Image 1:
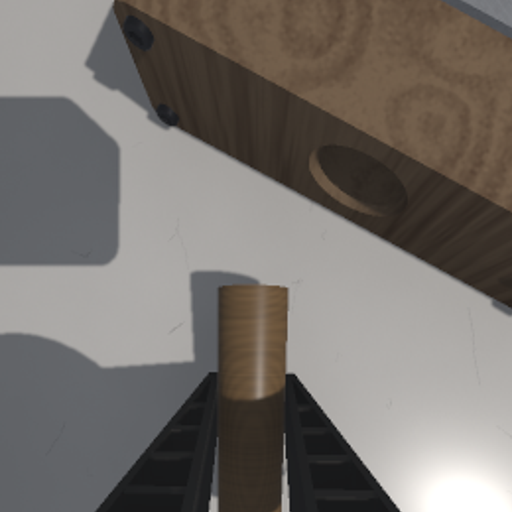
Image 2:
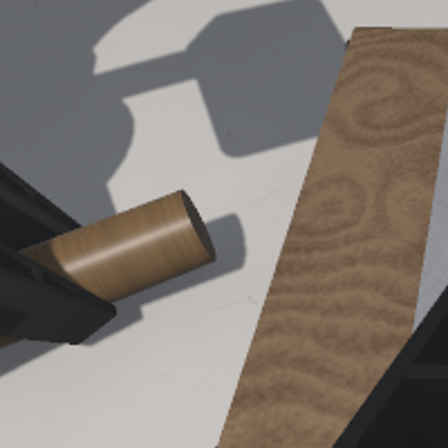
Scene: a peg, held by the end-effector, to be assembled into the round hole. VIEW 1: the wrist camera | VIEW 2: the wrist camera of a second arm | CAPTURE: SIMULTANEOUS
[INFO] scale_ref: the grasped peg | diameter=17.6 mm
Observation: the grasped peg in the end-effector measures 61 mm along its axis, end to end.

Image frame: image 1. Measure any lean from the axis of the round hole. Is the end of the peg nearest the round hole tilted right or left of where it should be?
left

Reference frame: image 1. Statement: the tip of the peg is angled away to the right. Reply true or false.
false

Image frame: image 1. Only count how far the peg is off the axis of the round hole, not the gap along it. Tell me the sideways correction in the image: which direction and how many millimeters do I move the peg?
Right, 10 mm

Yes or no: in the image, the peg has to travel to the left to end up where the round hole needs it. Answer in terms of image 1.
No

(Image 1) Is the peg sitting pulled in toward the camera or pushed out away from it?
Pushed out away from the camera, 6 mm.

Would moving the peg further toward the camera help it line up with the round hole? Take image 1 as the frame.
Yes

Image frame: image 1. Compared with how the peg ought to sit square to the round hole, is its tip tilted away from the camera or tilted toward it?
Toward it
